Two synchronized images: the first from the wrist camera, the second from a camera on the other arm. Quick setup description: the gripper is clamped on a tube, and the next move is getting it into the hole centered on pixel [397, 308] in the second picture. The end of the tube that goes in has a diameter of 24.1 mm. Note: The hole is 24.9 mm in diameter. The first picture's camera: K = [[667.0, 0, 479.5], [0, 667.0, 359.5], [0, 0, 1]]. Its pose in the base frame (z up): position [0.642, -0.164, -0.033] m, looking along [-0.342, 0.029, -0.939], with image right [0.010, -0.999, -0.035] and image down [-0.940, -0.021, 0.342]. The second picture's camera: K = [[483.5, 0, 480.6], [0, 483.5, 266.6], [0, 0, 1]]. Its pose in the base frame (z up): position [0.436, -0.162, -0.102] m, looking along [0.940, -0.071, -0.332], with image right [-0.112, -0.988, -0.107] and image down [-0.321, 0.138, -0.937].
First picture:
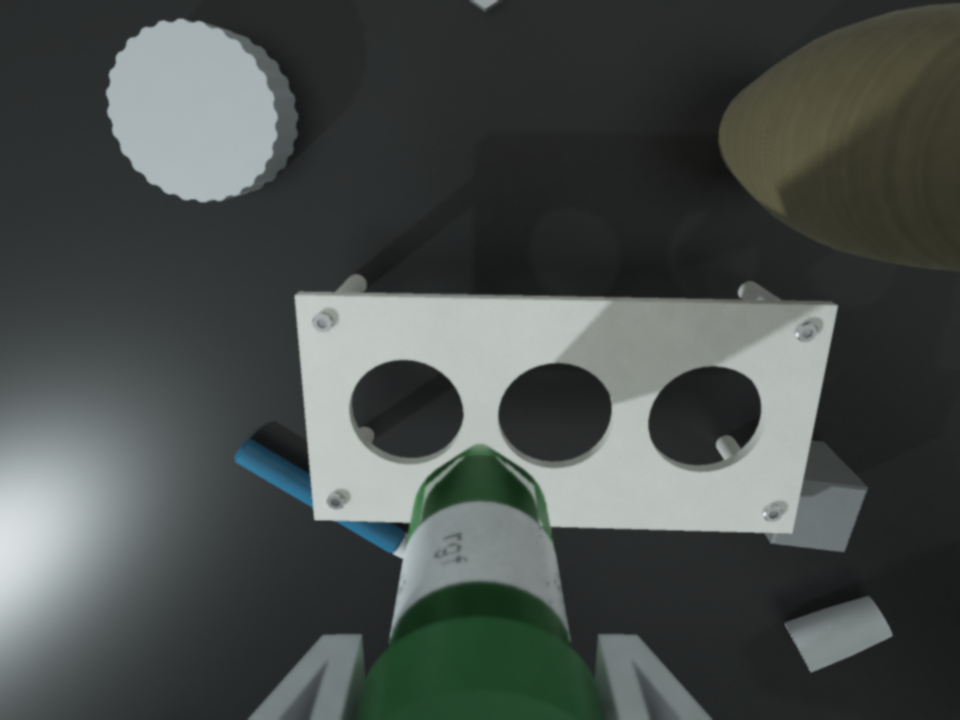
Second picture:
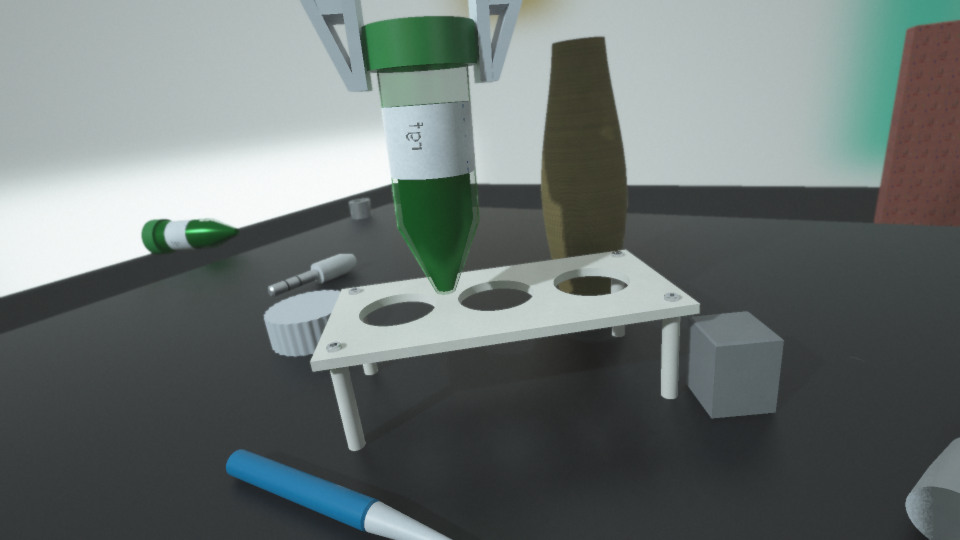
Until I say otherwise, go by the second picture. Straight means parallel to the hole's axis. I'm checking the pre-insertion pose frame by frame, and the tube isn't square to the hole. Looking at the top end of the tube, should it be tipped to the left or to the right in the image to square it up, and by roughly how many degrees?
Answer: To the left, about 2°

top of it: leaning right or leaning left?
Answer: right

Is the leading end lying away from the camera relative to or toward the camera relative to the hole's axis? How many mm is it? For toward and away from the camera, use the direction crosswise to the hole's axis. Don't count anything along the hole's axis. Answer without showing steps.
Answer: Toward, 7.5 mm

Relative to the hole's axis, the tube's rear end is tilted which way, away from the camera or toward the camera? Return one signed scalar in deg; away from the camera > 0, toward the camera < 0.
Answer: 0

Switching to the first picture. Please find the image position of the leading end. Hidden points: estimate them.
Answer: x=480, y=456

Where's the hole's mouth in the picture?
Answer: x=406, y=413

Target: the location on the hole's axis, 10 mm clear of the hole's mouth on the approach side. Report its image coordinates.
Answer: x=399, y=434

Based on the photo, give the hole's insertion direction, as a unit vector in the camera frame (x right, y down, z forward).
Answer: [0.03, -0.34, 0.94]

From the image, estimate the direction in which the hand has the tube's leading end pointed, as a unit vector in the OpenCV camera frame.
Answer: [0.00, -0.35, 0.94]

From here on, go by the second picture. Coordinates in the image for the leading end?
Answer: x=445, y=290

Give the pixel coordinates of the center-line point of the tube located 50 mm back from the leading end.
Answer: x=428, y=122

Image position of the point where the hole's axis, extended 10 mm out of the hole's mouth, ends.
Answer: x=392, y=280

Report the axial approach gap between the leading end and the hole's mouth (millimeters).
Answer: 6.3 mm

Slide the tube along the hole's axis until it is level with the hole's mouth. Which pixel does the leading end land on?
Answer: x=448, y=309

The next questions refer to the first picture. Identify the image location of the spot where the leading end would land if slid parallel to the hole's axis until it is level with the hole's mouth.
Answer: x=481, y=442
